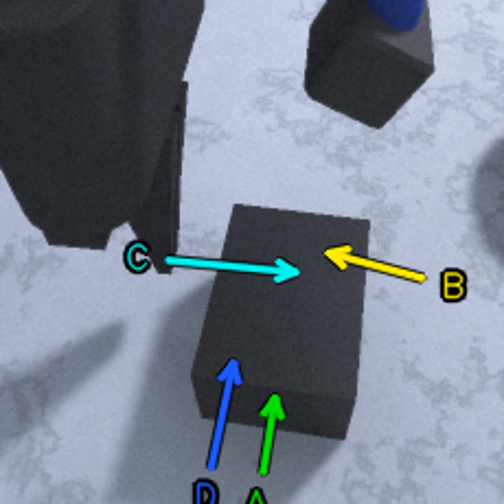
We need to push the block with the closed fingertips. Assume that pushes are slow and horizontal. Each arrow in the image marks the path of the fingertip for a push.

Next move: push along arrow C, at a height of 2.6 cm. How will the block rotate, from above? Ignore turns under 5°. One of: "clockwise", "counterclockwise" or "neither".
clockwise
